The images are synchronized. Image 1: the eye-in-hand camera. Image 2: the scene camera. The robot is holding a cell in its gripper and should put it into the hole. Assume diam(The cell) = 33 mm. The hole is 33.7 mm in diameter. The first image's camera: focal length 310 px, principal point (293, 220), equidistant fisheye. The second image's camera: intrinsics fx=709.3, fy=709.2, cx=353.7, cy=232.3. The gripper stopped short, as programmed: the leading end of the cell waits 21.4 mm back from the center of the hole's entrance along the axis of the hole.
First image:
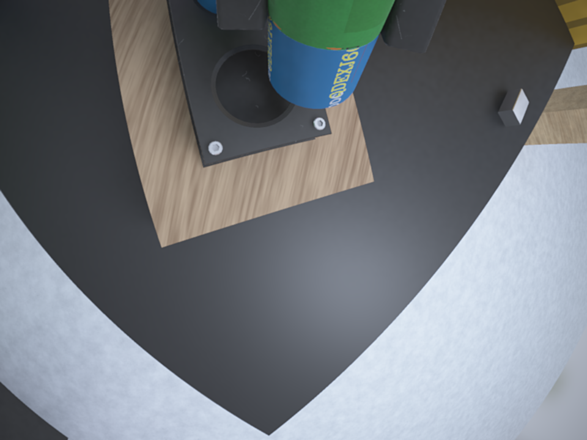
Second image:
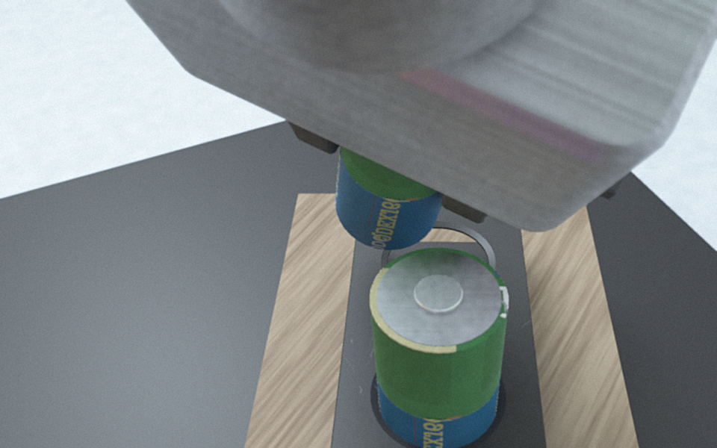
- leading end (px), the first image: (313, 71)
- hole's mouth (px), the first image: (256, 84)
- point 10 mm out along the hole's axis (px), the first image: (261, 76)
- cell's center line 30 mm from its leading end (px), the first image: (325, 14)
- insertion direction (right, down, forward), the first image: [-0.33, -0.11, 0.94]
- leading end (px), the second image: (386, 203)
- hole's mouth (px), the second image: (437, 260)
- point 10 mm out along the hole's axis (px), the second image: (437, 238)
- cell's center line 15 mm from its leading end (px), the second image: (392, 179)
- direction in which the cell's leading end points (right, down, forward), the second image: [-0.07, 0.43, 0.90]
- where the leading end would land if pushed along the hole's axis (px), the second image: (389, 250)
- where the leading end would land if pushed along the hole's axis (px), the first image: (294, 87)
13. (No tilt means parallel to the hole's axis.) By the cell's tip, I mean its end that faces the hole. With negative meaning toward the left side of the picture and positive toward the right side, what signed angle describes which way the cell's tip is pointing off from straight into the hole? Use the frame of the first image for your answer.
+14.5°
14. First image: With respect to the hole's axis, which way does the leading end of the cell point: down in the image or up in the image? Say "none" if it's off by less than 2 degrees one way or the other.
down
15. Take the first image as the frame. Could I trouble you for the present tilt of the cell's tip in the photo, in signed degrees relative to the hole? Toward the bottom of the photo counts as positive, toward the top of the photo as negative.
+15.8°
